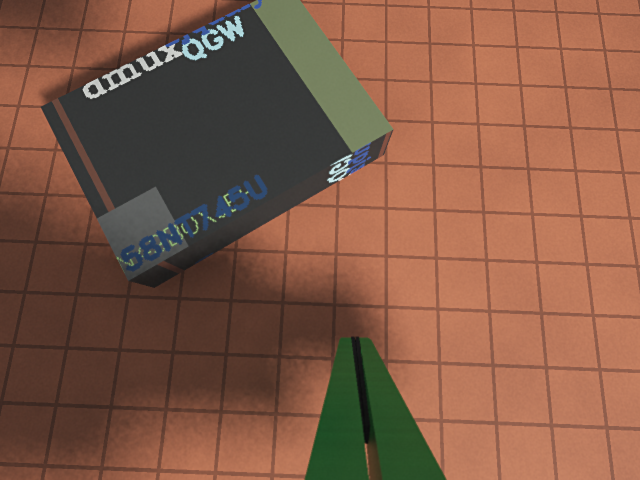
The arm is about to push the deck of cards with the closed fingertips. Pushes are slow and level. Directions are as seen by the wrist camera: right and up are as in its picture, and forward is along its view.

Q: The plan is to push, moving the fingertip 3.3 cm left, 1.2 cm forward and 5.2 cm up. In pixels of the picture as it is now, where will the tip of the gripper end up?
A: (240, 159)

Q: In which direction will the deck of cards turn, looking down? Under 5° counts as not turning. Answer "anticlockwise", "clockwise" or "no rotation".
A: no rotation
